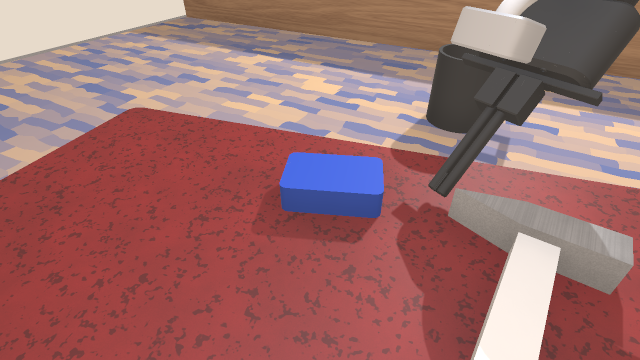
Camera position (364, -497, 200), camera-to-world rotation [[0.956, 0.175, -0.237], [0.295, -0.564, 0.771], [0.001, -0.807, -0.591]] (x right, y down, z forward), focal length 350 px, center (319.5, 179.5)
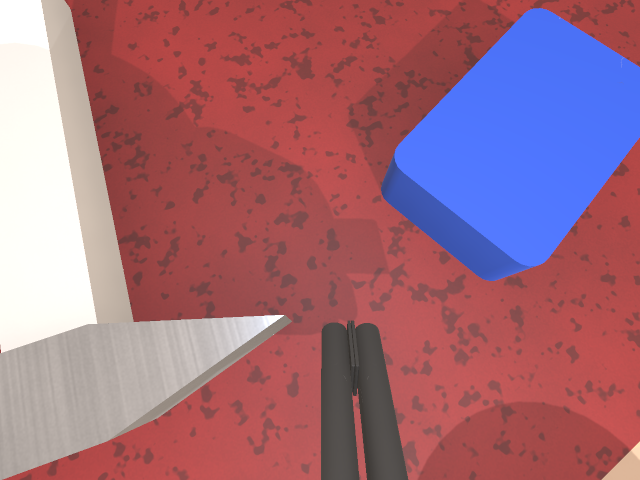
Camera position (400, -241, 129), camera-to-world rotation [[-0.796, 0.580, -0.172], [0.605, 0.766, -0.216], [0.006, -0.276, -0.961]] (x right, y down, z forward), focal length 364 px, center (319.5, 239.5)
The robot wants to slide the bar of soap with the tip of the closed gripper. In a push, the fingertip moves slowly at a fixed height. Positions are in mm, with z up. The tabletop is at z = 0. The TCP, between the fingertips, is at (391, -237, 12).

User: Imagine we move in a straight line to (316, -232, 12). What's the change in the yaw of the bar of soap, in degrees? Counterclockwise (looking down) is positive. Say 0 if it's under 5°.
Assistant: 21
